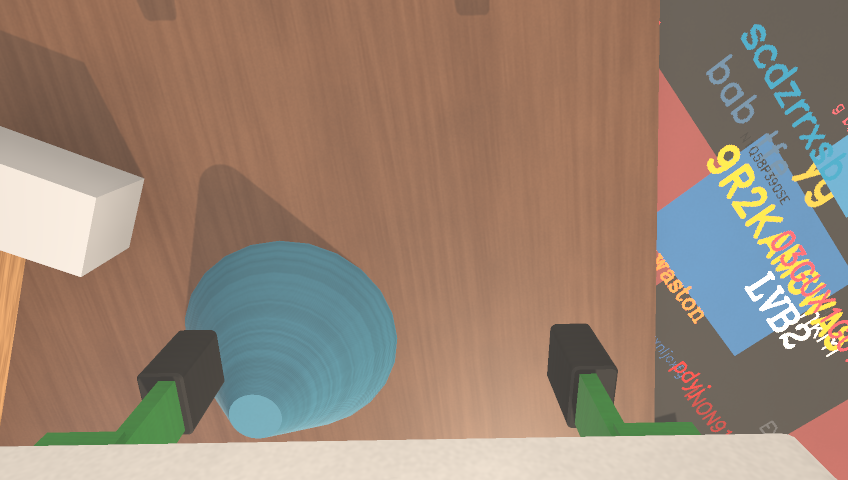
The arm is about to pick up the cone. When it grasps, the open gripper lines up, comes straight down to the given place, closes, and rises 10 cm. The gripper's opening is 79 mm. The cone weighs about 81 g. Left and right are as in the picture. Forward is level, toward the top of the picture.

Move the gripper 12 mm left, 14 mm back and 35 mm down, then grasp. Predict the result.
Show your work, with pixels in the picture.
Open fingertips: (230, 335) and (479, 331)
Their height above the table: 27 mm
Way in: a finger hits the cone at (225, 366).
Answer: A finger hits the cone on the way in.

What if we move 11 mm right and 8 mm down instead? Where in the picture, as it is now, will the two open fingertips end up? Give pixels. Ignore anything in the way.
(277, 340) and (584, 335)

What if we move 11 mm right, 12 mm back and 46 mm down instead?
(309, 311) and (544, 307)

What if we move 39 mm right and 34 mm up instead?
(368, 457) and (812, 450)

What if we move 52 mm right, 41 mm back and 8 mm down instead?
(434, 467) and (713, 462)

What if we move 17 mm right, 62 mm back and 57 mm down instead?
(340, 415) and (544, 412)

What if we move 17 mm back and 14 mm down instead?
(248, 383) and (531, 378)

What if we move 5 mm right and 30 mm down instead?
(274, 302) and (539, 297)
